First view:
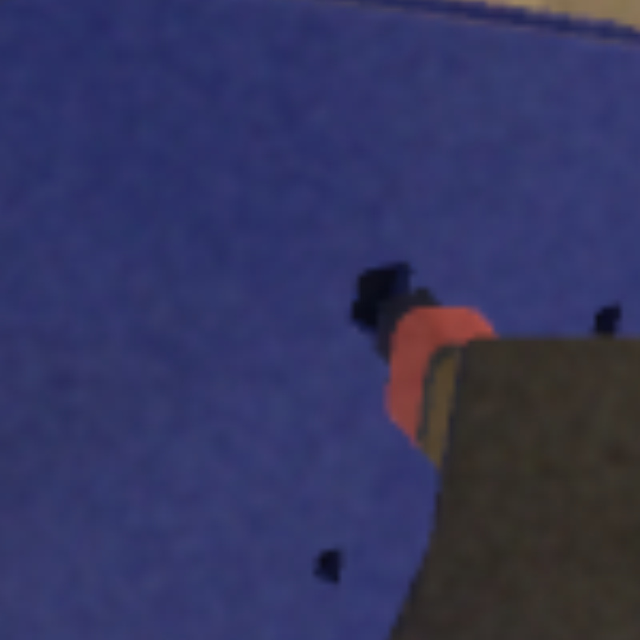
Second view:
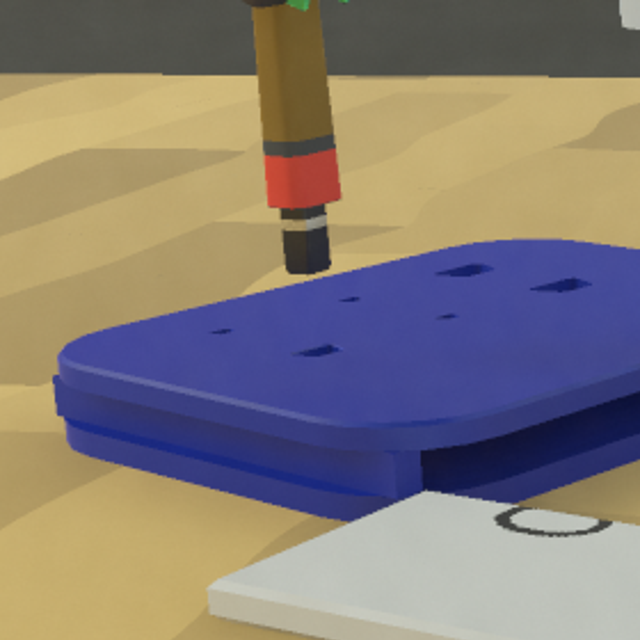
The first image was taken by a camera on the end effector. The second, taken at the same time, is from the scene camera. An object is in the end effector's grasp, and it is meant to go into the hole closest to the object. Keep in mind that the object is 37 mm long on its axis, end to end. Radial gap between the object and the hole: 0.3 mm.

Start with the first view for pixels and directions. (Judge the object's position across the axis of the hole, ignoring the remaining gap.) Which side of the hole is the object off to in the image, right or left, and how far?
Left, 1.3 mm
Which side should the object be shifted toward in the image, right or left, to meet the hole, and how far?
Right, 1.3 mm
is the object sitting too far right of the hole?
no
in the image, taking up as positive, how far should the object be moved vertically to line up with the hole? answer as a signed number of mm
-2.0 mm
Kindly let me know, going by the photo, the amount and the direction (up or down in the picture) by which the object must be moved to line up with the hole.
Down, 2.0 mm
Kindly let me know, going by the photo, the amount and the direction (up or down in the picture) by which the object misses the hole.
Up, 2.0 mm
